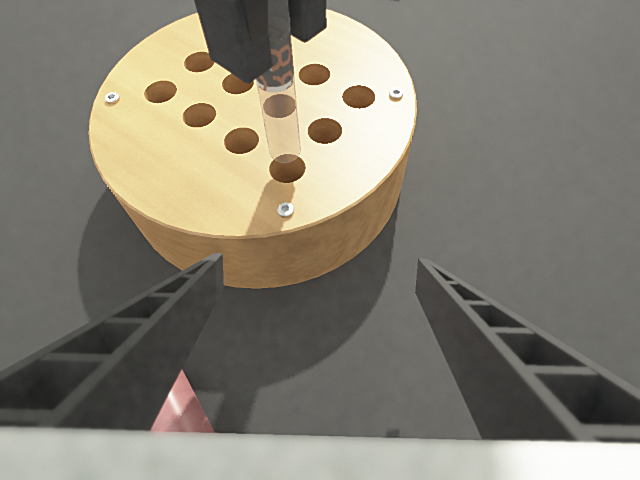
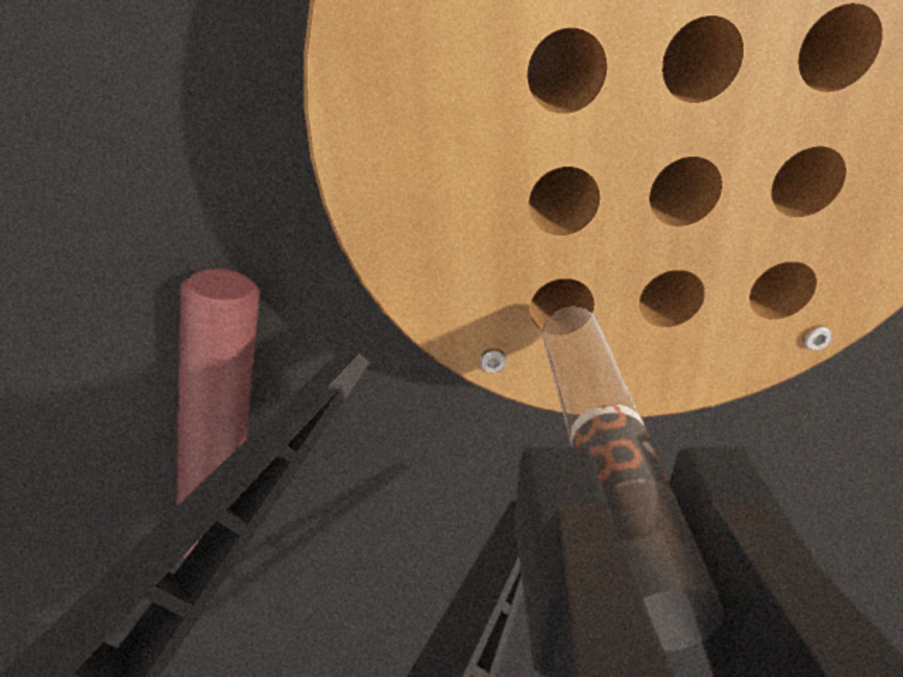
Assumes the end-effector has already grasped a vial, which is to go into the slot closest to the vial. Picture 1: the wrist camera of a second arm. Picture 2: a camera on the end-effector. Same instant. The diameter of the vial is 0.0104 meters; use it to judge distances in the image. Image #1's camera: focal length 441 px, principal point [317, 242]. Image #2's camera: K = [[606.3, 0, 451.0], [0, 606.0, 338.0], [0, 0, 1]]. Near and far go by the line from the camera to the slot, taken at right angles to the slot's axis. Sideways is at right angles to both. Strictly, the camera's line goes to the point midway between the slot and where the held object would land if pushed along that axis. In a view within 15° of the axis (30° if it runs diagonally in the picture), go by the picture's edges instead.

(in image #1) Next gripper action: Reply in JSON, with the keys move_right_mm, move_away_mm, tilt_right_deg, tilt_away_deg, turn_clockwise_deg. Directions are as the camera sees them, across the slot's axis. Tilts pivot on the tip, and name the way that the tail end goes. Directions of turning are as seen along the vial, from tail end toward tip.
{"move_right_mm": 0.0, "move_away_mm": 0.0, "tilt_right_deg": 0, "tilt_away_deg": 0, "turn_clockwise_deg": 0}
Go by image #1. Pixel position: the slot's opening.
[287, 168]
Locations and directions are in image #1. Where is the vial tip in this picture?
[285, 151]
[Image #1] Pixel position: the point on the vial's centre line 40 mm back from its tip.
[270, 42]
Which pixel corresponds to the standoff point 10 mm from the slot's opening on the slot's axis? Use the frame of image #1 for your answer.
[284, 148]
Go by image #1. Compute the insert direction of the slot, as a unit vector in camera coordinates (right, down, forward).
[0.03, 0.49, 0.87]
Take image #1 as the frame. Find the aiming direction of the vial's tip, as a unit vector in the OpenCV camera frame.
[0.03, 0.49, 0.87]
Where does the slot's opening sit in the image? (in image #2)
[561, 307]
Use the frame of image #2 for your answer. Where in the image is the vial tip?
[569, 329]
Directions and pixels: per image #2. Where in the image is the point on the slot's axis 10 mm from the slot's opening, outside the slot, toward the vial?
[571, 334]
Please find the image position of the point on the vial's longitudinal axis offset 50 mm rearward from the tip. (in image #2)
[649, 556]
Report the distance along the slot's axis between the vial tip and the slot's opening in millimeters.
8 mm
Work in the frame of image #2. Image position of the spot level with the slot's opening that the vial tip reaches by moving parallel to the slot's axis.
[562, 307]
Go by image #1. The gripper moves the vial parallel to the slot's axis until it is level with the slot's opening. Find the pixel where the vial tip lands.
[287, 168]
